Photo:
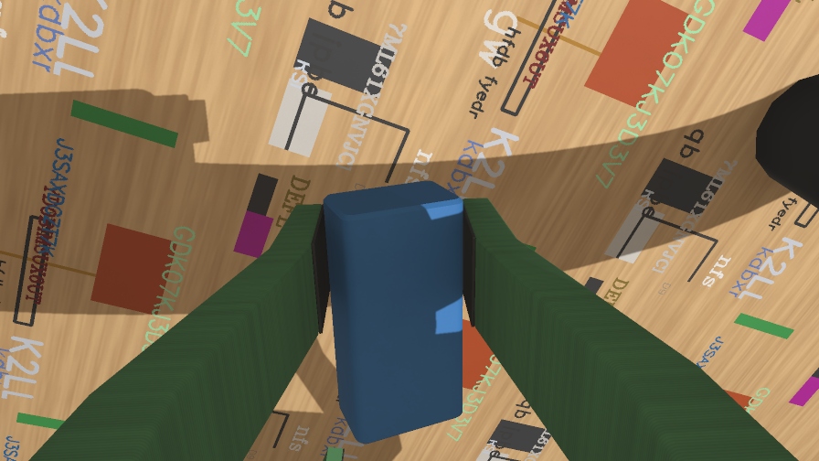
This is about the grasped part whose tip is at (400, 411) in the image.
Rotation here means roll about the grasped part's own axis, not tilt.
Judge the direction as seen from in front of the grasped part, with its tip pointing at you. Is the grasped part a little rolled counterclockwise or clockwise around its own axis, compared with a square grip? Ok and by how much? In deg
clockwise, 20.3°
